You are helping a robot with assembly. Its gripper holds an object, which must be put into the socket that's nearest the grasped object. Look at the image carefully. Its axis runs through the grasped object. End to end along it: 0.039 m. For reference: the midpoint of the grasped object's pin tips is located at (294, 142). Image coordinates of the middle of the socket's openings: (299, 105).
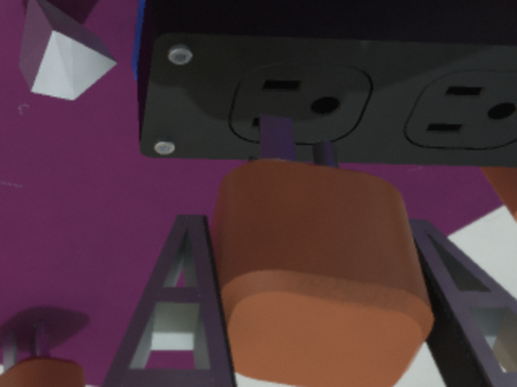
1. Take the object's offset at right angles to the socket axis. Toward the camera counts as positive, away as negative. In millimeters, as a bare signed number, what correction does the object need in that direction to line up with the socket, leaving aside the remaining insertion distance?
-4.9
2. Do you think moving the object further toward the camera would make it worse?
Yes
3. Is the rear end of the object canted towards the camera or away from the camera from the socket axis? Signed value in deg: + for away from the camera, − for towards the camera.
-7
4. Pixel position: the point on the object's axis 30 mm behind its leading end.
(310, 289)
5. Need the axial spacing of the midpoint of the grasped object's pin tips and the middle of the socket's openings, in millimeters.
11.9 mm
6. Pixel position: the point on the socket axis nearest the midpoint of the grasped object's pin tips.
(312, 153)
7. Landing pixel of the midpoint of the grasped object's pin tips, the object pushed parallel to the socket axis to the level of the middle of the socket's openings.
(282, 94)
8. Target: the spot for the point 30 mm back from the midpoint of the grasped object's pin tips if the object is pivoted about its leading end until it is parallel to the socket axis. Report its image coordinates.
(334, 298)
